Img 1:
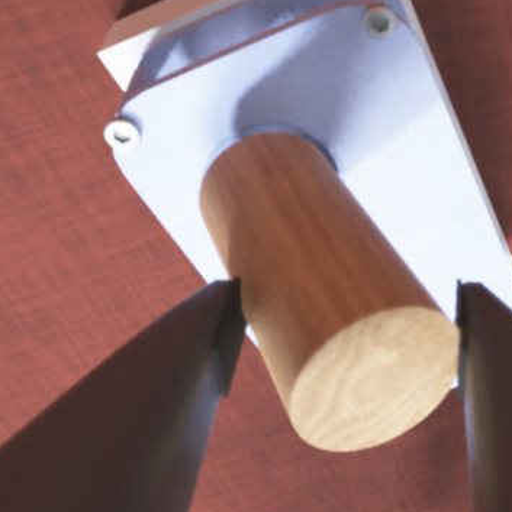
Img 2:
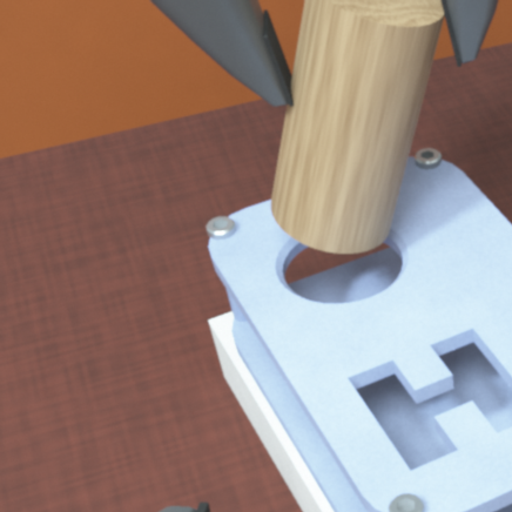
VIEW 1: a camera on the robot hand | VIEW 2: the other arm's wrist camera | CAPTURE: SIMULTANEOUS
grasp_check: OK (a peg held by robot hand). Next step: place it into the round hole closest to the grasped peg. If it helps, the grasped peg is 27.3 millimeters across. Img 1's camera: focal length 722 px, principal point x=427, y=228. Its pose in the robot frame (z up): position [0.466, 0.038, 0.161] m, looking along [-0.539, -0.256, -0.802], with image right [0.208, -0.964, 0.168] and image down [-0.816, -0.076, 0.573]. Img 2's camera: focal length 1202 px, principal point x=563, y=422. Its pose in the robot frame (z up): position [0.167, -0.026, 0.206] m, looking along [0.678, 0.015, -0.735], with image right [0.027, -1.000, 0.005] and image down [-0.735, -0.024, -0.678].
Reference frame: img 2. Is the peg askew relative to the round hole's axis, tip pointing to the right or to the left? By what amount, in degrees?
17.3° left
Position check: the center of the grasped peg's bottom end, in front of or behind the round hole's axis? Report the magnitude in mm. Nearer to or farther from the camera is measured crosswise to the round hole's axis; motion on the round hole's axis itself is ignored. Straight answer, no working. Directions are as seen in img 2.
4.4 mm behind
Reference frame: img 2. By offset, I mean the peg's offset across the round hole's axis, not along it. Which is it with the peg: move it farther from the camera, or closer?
Move it closer to the camera, 4.4 mm.
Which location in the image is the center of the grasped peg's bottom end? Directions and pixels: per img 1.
x=267, y=193
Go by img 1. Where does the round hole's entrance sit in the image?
x=275, y=186
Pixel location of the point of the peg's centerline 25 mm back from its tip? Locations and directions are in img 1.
x=309, y=262
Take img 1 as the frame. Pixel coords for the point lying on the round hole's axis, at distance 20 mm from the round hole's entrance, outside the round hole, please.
x=274, y=240
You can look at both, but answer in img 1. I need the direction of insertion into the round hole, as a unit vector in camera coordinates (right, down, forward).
[-0.17, -0.57, 0.80]
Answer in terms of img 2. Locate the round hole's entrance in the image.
x=342, y=259
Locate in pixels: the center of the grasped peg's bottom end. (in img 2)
x=331, y=215
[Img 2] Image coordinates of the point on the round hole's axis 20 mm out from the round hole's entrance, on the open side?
x=330, y=189
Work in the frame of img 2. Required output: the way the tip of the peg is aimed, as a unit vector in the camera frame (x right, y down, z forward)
[-0.30, 0.68, 0.67]
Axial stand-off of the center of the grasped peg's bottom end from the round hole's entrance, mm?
9.7 mm
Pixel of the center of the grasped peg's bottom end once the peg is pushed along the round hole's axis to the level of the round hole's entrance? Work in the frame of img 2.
x=336, y=248
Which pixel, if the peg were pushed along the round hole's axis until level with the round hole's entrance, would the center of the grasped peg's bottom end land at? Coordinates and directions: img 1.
x=267, y=169
